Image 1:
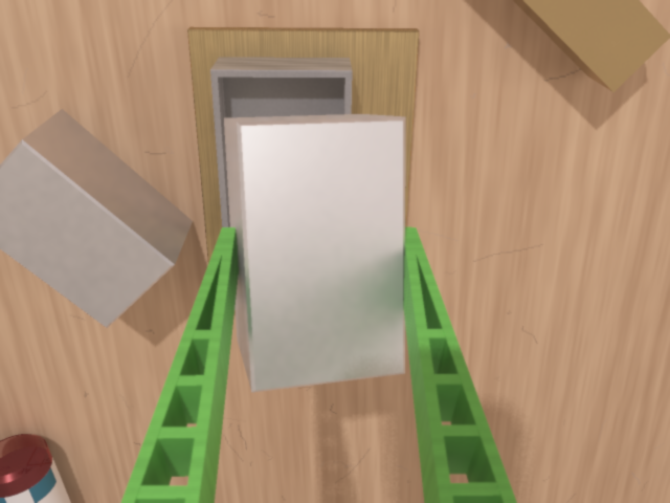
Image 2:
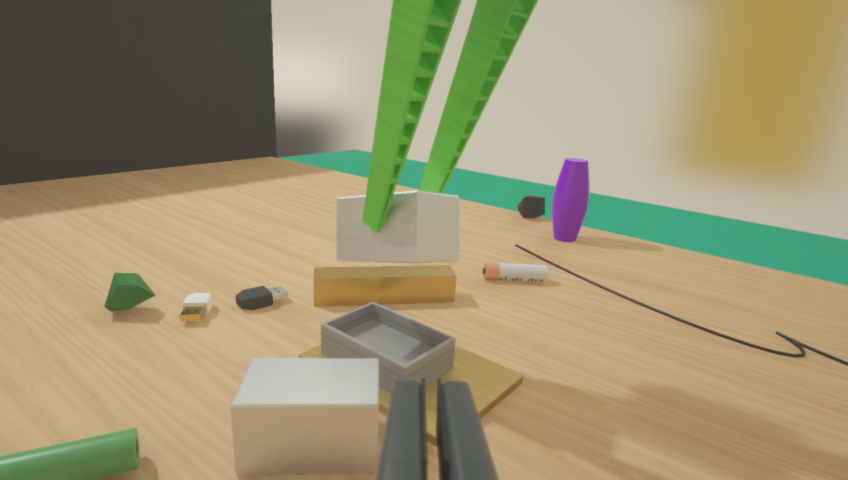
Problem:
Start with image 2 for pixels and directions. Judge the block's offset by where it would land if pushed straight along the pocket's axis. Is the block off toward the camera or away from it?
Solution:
away
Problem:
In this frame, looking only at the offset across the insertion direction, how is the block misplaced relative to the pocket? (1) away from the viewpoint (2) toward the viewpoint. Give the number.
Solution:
1
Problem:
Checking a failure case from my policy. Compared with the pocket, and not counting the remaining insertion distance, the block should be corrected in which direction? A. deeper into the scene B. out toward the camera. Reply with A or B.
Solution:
B
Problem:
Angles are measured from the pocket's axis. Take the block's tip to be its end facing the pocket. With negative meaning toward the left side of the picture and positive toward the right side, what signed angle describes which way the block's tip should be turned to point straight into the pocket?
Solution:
-2°
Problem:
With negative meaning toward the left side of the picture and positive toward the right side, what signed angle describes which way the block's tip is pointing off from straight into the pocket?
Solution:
+2°
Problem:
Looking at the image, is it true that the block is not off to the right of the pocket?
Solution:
No
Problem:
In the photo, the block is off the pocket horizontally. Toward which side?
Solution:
The right side
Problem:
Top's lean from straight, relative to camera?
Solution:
19° away from the camera.
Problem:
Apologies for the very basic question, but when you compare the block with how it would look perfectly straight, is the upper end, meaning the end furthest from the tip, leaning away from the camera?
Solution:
Yes
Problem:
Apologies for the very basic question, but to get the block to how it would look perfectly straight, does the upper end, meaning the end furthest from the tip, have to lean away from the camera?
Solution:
No
